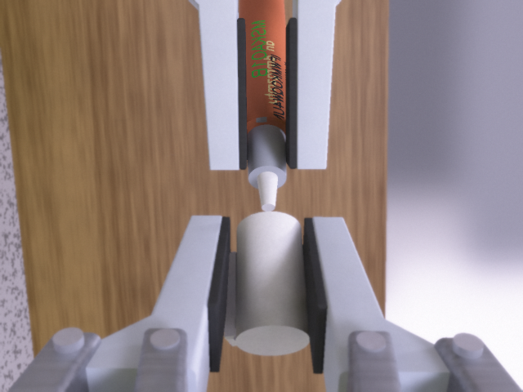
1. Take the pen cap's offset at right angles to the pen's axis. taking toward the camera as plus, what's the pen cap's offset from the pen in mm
+2.7 mm
